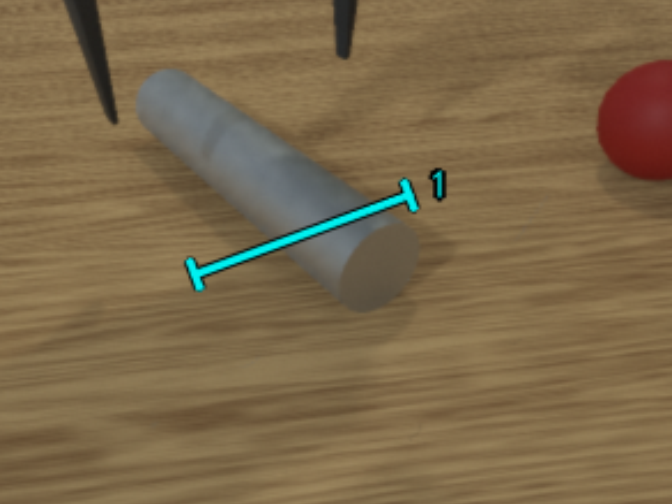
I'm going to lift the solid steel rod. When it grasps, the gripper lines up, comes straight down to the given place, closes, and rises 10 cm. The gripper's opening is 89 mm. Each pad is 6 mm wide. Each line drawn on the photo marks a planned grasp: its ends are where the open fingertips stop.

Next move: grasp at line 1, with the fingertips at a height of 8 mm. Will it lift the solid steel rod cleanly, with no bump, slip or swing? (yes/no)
no
